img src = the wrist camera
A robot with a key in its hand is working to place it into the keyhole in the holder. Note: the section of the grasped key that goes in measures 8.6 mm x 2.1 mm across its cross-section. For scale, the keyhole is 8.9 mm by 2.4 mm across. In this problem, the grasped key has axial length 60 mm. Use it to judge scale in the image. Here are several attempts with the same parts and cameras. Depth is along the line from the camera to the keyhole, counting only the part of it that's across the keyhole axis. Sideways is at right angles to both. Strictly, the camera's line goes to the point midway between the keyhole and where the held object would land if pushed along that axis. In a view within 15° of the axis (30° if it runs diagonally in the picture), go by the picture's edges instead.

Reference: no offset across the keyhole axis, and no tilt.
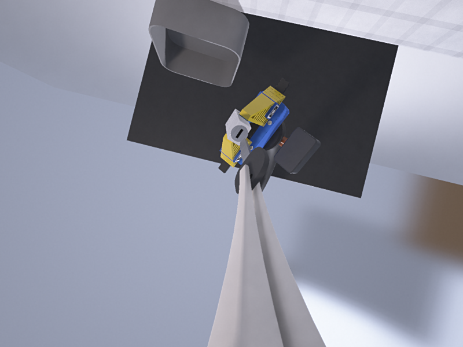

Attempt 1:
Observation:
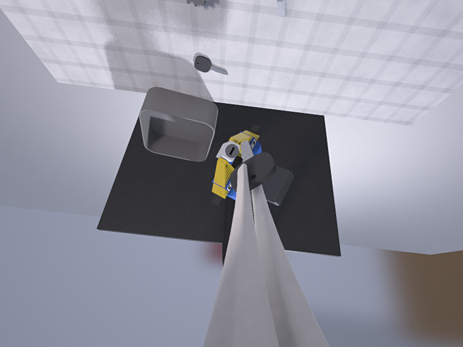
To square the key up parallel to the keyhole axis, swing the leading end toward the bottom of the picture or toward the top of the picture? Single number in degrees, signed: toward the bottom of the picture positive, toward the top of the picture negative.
26

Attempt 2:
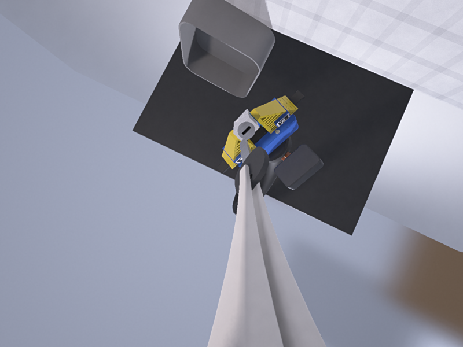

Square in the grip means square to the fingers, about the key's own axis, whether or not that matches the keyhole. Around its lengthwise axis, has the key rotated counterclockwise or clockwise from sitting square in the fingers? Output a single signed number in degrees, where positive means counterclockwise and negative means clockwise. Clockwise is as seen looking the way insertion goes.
0

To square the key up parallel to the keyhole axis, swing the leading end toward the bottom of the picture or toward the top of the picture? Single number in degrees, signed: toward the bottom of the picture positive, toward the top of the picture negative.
4

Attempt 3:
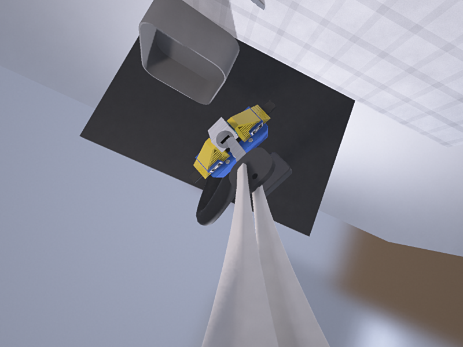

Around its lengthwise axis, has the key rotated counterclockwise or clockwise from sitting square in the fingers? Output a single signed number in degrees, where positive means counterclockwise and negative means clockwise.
-15

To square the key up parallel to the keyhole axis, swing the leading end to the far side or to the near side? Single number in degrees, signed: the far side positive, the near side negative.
11

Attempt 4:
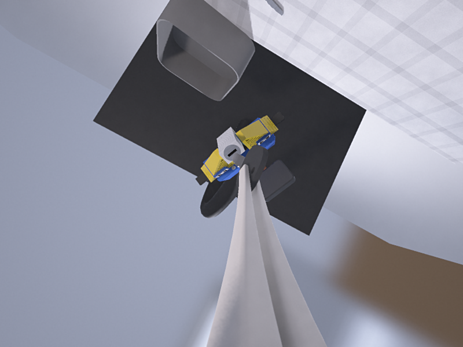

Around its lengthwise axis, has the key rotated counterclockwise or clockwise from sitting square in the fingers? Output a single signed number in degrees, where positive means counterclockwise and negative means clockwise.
6

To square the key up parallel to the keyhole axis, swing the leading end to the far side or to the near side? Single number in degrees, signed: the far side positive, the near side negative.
-12

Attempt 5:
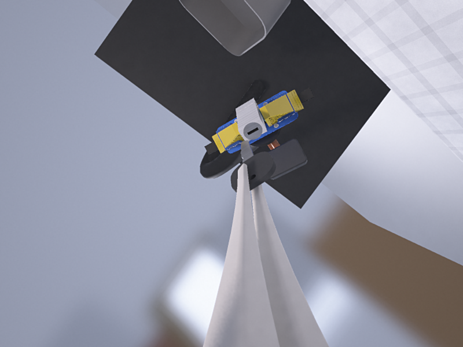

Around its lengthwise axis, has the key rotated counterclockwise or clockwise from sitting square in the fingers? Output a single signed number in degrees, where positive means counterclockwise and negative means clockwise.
-22

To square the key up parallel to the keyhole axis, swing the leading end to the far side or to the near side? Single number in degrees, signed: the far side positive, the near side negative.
-9
